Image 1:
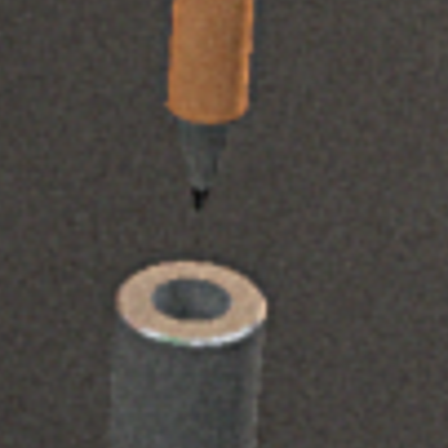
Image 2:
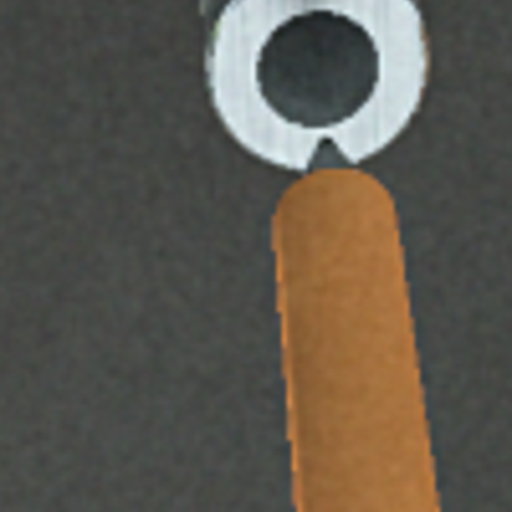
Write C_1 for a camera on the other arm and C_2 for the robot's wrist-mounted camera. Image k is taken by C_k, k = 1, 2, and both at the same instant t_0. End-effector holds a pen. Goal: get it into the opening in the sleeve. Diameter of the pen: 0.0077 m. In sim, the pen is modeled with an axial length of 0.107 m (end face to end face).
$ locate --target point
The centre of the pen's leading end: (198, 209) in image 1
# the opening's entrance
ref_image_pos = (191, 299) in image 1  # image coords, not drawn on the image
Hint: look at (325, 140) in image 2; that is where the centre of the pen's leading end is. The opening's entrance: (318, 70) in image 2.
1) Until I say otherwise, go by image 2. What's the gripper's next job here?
It's lined up and straight, so guide it straight in.
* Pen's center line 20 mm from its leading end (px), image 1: (211, 30)
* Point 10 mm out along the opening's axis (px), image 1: (197, 213)
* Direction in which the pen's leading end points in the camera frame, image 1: [-0.08, 0.94, 0.34]
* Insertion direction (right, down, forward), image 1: [-0.08, 0.94, 0.34]
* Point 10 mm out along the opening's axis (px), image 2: (325, 135)
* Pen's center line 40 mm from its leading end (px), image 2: (361, 461)
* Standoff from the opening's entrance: 10 mm
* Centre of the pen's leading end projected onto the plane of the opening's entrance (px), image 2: (317, 73)
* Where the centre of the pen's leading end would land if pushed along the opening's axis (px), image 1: (192, 298)
